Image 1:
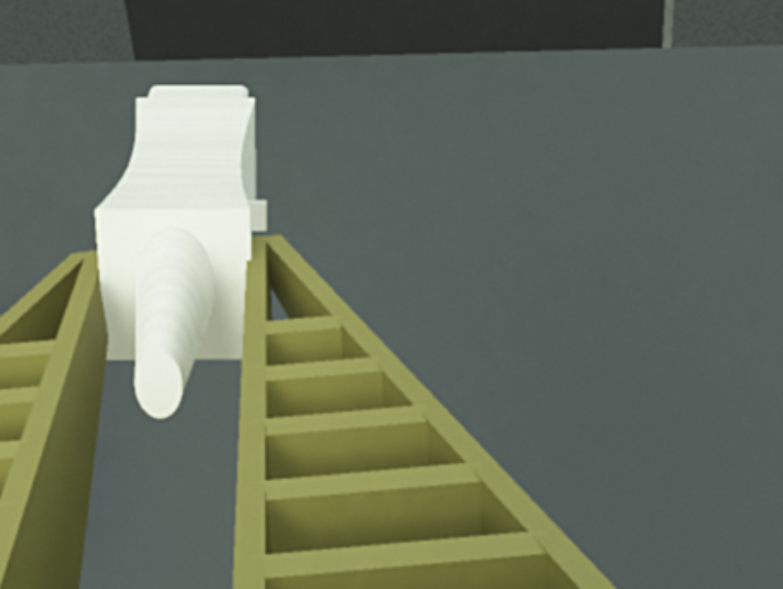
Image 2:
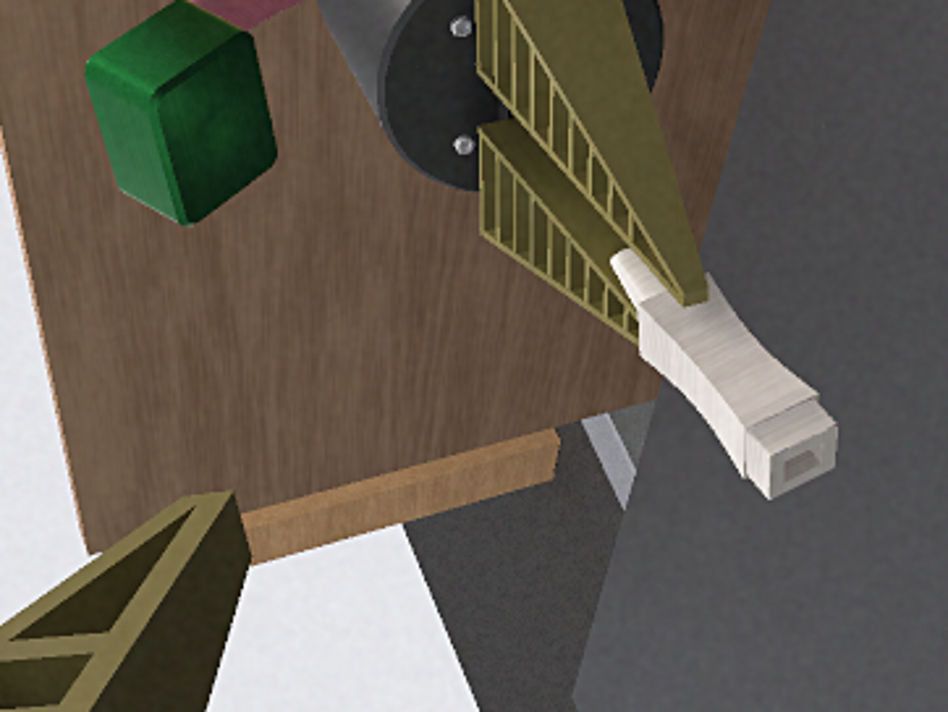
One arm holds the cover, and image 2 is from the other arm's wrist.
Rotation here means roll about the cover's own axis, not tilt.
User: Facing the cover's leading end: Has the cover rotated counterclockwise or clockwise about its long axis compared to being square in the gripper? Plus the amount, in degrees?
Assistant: counterclockwise, 5°

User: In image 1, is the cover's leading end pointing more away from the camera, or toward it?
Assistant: away

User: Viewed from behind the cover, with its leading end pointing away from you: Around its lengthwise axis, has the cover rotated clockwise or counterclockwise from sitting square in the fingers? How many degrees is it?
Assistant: clockwise, 5°

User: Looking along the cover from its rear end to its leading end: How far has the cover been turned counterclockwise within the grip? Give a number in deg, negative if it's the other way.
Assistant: -5

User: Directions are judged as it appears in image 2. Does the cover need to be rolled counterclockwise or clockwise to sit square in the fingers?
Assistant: clockwise
